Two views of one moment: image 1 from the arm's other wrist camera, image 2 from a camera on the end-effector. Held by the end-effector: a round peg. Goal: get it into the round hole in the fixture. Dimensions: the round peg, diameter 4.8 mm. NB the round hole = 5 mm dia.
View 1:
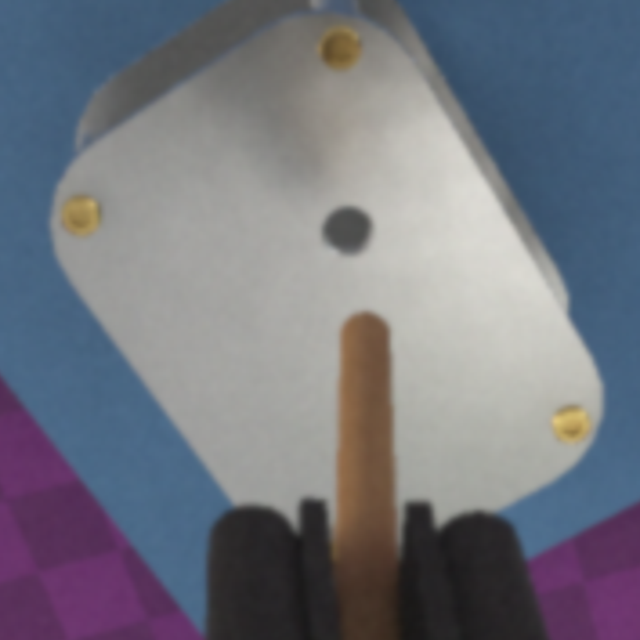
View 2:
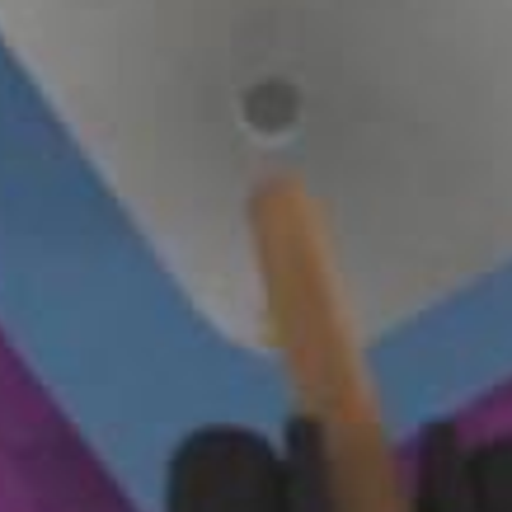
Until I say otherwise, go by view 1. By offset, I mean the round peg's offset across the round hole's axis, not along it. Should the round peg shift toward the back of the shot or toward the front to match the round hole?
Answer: Toward the front
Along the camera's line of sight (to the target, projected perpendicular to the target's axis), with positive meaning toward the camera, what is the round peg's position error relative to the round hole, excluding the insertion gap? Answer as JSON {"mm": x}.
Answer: {"mm": -1.4}
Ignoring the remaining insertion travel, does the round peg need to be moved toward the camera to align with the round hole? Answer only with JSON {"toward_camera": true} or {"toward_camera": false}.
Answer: {"toward_camera": true}
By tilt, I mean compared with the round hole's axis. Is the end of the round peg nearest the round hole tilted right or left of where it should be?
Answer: right
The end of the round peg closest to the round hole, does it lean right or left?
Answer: It leans right.
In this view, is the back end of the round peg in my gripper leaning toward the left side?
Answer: Yes
